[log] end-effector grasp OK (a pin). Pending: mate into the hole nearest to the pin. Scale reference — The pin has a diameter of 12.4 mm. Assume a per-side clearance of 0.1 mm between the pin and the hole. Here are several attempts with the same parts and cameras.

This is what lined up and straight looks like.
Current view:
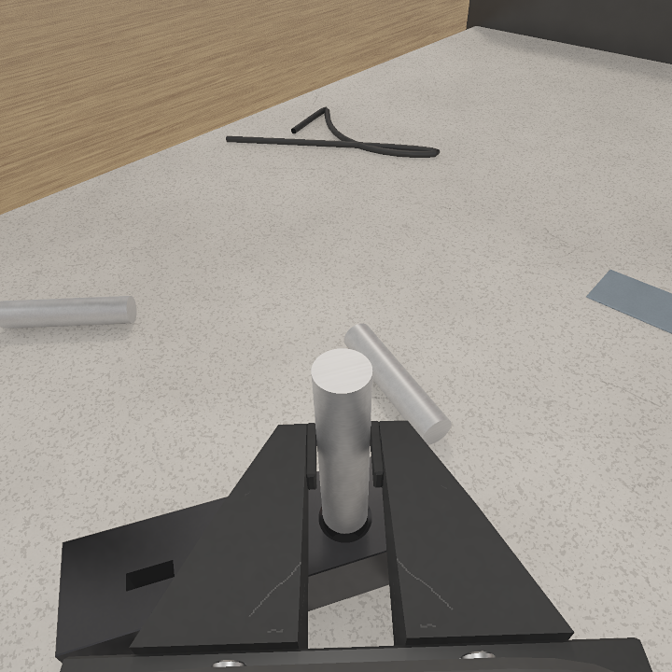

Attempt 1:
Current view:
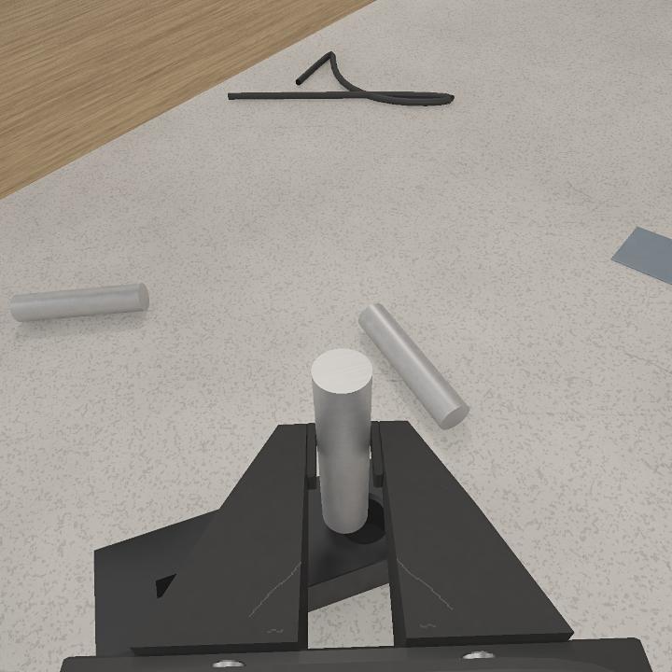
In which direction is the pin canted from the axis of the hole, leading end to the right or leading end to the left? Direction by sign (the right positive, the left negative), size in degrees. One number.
-4
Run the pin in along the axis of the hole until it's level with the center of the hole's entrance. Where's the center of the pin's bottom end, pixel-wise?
[346, 519]

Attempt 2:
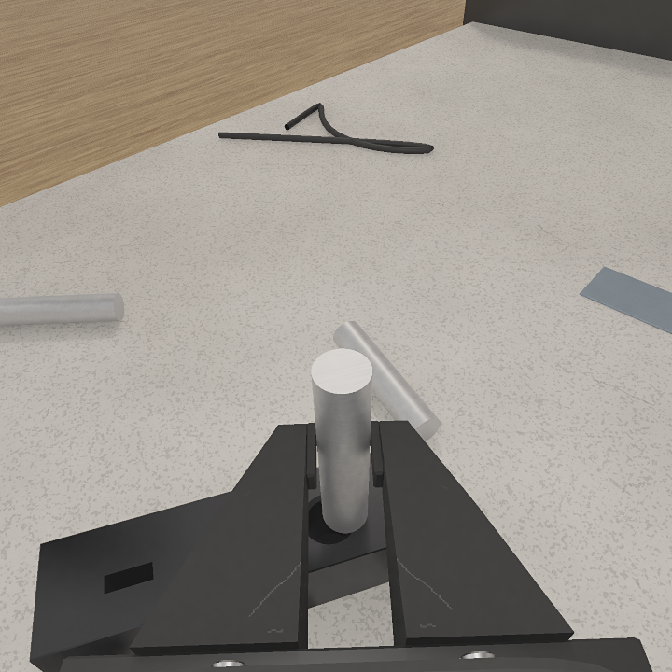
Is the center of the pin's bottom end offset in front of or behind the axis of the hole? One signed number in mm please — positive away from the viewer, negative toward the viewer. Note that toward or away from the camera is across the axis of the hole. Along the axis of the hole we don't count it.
1.5
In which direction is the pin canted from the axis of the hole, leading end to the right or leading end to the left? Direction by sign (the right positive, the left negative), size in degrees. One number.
0
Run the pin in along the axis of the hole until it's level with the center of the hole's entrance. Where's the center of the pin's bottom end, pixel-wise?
[345, 512]

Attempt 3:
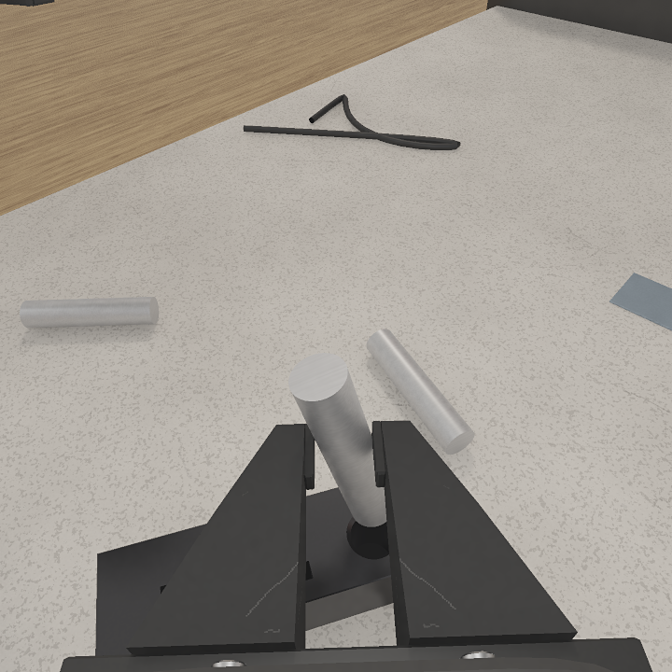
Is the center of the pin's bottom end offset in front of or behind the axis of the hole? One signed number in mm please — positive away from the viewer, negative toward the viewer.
3.6
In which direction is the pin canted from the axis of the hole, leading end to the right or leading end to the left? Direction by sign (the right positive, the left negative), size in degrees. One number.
12
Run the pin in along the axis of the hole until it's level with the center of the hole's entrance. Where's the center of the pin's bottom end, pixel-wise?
[371, 520]

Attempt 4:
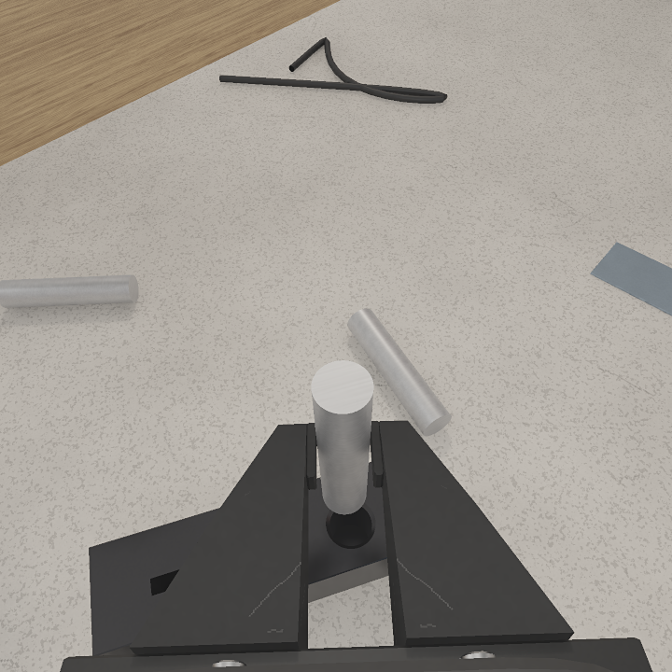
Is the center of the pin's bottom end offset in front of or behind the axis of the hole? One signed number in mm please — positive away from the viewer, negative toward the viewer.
4.0
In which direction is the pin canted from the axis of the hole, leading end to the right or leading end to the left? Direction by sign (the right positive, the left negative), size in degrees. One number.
0
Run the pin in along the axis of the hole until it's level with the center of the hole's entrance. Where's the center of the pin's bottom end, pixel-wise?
[344, 509]

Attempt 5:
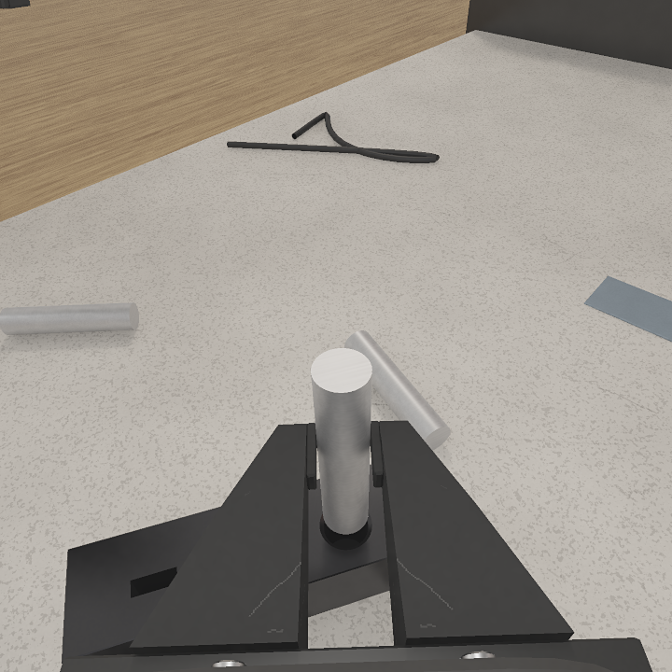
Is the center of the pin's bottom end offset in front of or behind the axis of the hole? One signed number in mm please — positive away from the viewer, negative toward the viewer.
-0.1
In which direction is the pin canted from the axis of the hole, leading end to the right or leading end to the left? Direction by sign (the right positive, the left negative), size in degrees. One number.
0
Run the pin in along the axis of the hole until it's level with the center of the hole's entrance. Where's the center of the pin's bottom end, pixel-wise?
[345, 524]

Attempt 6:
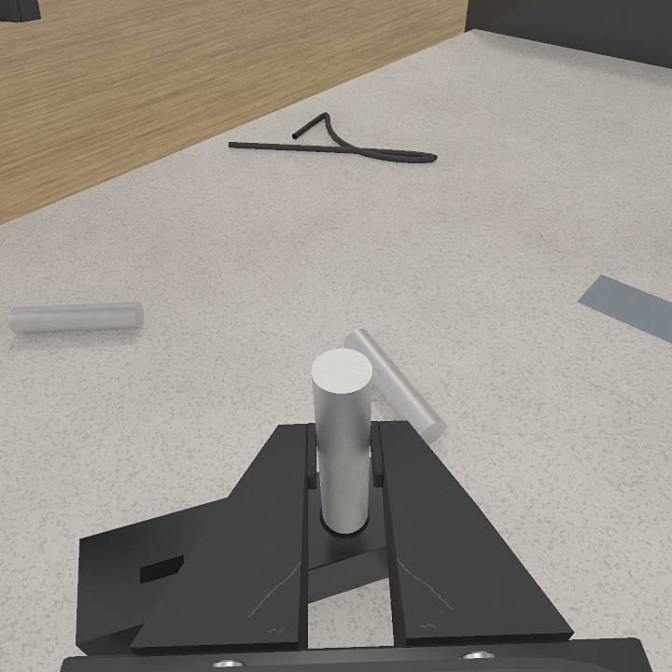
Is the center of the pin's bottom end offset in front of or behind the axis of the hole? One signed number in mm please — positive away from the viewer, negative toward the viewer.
-5.2
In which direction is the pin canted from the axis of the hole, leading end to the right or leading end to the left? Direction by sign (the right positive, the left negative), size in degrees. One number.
0
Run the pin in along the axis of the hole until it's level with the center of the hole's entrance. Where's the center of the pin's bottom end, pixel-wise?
[345, 531]

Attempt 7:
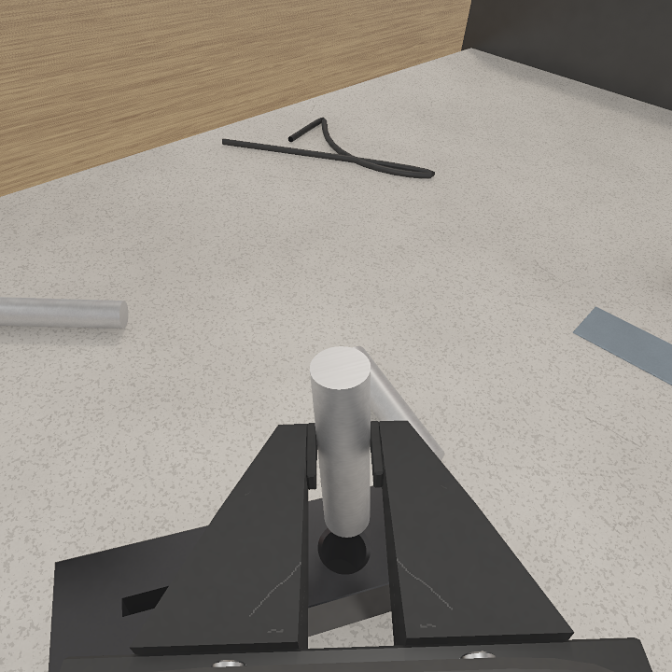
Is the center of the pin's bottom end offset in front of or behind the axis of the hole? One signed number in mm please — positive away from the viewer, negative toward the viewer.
4.0
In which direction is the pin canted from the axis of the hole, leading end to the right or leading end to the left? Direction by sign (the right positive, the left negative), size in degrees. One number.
6
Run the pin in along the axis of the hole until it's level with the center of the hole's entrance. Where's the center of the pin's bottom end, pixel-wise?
[344, 533]
